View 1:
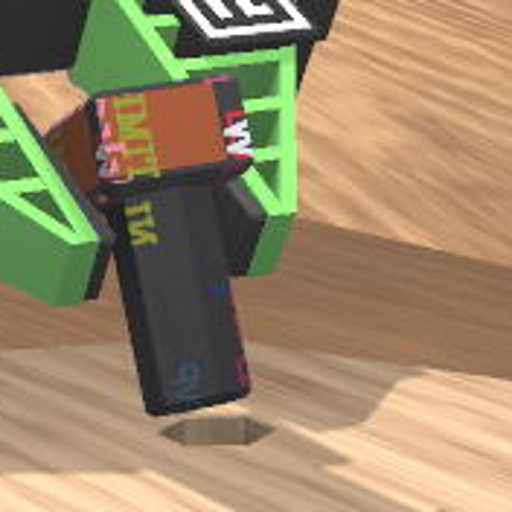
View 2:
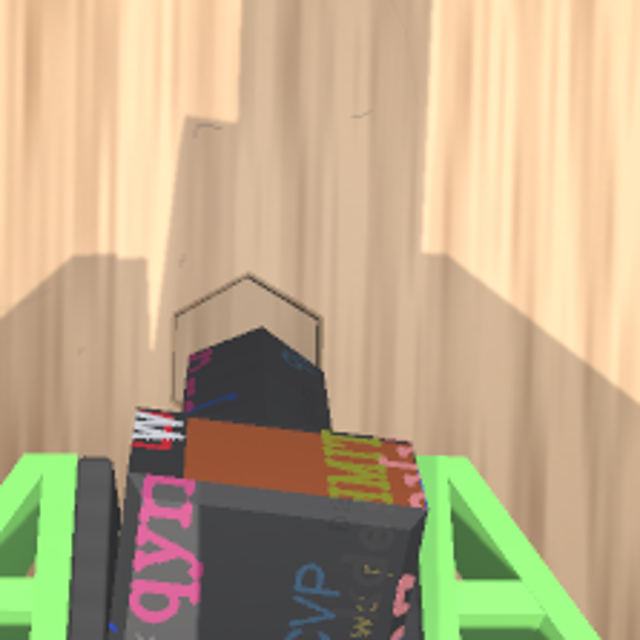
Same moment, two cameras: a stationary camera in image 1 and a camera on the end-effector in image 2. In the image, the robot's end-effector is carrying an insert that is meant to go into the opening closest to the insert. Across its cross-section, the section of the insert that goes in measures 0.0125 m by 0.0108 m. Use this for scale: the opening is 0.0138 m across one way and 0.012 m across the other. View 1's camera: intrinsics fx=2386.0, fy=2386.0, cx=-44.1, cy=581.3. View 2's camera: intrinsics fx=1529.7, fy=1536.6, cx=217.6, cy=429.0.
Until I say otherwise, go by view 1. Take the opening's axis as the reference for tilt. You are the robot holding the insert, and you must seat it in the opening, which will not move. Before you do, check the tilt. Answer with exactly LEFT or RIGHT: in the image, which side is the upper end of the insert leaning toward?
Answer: LEFT

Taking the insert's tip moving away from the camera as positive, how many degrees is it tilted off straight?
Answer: -19°

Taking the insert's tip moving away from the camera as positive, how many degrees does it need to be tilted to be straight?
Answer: 19°

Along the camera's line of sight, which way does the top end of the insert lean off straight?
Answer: Away from the camera

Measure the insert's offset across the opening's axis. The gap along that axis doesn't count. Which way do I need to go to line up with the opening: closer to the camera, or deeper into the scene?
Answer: Closer to the camera.

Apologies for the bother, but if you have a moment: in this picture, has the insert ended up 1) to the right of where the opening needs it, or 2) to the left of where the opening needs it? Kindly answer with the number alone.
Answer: 2

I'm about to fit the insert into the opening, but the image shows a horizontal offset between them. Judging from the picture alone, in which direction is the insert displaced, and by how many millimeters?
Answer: Left, 1.8 mm.

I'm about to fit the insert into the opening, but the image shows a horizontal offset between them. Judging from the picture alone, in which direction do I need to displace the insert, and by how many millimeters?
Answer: Right, 1.8 mm.
